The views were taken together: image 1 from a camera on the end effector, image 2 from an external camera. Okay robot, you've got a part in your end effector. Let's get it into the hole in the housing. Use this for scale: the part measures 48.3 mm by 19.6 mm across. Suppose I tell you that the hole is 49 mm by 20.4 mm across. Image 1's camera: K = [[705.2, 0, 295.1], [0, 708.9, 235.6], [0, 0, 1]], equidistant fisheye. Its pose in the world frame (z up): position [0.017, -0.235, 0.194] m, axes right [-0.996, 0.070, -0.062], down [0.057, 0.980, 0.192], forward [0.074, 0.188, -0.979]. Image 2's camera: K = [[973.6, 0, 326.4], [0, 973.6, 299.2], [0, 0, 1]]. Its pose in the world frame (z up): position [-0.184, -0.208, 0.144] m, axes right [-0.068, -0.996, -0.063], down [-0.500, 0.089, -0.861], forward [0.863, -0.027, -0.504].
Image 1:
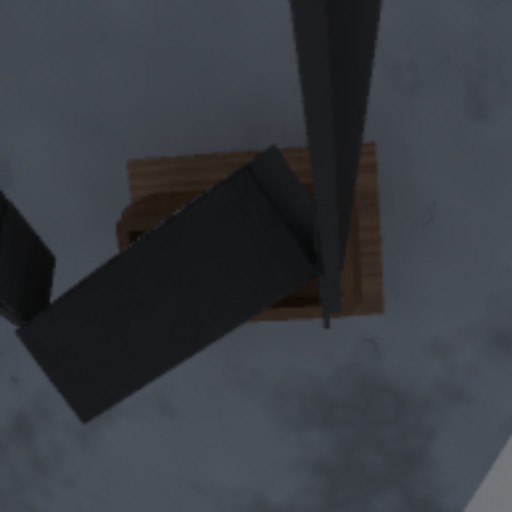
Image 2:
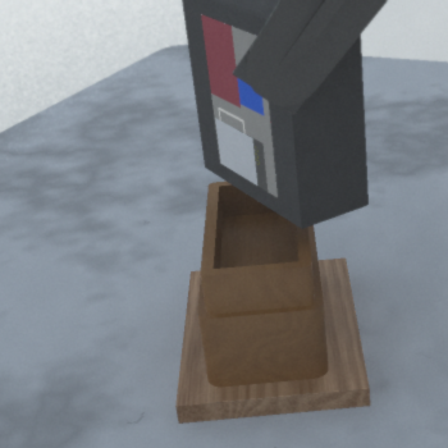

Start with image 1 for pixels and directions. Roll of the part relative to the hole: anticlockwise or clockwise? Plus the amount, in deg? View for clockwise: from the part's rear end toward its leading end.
Anticlockwise, 30.2°
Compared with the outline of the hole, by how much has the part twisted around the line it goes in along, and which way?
Anticlockwise, 30.2°.
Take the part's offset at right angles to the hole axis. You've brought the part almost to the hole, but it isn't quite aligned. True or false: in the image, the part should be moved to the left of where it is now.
False
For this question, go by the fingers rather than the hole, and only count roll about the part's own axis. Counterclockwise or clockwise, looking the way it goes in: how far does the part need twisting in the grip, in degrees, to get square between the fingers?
clockwise, 30.2 degrees
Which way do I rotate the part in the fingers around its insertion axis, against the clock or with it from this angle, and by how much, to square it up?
With the clock, 30.2°
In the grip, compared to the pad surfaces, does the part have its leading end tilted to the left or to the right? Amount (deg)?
0.0°
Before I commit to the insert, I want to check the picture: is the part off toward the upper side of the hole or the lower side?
It's off toward the upper side in the picture.
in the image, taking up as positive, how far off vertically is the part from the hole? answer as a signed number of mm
+7.5 mm
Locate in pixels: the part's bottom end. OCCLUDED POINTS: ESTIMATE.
(209, 242)
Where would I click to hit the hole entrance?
(233, 268)
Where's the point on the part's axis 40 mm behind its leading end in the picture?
(169, 290)
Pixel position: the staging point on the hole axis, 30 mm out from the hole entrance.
(210, 305)
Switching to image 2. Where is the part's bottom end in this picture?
(282, 187)
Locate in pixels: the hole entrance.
(255, 220)
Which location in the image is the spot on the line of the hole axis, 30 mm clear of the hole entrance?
(243, 109)
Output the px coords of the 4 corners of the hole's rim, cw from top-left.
(218, 186), (291, 179), (299, 261), (213, 269)
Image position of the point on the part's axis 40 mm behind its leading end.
(268, 32)
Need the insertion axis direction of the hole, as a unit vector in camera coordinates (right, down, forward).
[0.06, 0.86, 0.50]
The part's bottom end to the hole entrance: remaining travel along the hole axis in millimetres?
7.2 mm
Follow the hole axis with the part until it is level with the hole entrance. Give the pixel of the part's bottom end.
(285, 212)
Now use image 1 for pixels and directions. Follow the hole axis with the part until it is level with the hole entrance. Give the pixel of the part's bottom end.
(215, 236)
